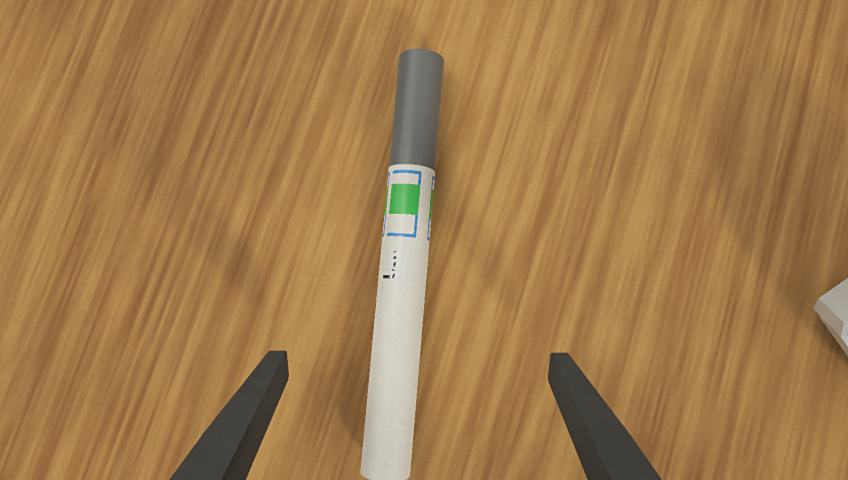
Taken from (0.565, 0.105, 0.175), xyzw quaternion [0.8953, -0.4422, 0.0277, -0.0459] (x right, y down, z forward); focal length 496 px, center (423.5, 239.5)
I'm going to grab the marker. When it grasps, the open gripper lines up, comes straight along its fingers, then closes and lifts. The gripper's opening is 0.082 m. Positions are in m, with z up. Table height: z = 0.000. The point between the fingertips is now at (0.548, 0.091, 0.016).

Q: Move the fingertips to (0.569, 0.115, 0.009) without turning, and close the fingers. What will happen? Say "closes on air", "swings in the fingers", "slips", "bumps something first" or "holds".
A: holds

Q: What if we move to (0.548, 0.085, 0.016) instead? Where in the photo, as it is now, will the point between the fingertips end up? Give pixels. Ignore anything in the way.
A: (434, 376)

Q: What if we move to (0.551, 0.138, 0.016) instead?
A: (307, 265)

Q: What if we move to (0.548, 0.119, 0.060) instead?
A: (321, 315)
